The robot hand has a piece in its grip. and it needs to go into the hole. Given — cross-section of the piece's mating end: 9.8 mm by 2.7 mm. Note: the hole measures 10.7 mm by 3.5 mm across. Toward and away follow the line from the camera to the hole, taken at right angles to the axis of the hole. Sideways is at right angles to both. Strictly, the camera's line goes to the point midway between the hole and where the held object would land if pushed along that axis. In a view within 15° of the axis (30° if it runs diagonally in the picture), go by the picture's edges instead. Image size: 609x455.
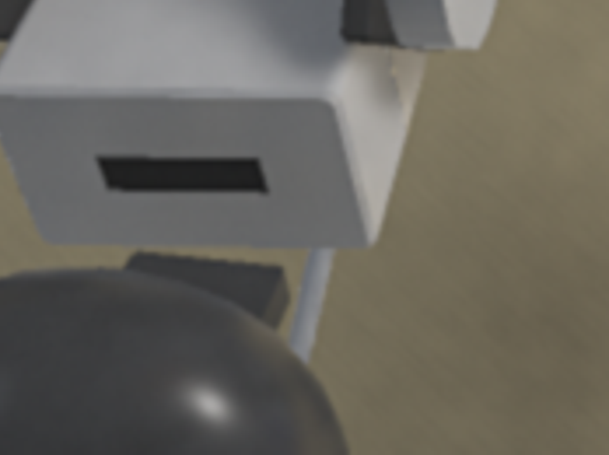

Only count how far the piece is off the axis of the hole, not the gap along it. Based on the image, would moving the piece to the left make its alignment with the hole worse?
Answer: No
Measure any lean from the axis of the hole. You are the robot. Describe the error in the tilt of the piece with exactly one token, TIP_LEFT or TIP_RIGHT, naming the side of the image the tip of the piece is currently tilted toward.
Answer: TIP_RIGHT
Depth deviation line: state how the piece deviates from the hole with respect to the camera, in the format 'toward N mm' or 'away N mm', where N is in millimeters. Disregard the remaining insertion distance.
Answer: toward 2 mm
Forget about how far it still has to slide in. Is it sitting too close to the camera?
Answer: Yes
